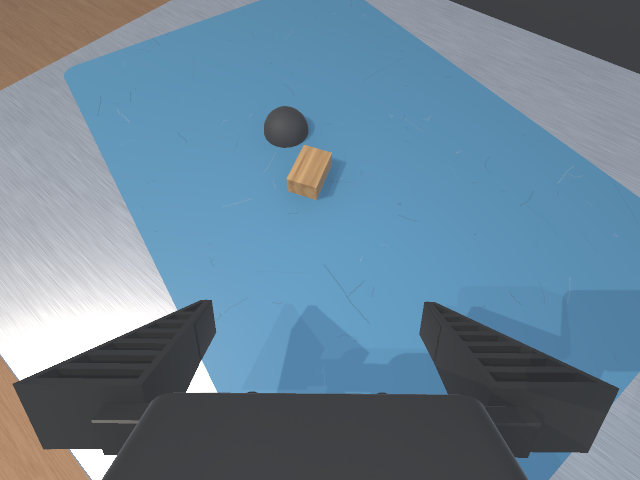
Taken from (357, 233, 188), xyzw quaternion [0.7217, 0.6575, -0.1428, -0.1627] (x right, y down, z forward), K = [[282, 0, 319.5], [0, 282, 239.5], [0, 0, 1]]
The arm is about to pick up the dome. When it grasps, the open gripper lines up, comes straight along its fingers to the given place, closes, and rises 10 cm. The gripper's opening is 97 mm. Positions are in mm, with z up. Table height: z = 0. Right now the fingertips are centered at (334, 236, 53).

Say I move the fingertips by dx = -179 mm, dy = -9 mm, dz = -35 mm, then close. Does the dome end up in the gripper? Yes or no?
No
